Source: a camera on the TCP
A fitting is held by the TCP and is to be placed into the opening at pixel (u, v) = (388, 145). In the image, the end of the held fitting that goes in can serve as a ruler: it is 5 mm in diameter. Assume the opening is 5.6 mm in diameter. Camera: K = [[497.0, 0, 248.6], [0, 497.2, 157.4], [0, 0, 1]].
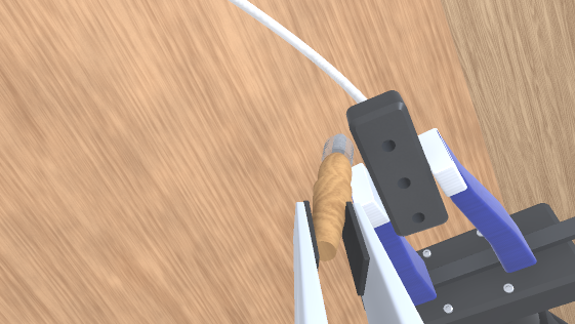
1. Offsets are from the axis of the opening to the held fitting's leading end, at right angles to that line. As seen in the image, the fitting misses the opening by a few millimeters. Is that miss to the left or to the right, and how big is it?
To the left, 18.0 mm
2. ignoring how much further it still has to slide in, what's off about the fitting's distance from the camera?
it's too close
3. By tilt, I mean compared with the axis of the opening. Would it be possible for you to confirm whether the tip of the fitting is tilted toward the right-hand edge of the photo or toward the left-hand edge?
It is tilted toward the right-hand edge.
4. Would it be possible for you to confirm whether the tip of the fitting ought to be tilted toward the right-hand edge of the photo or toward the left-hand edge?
It ought to be tilted toward the left-hand edge.
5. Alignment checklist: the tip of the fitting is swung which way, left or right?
right
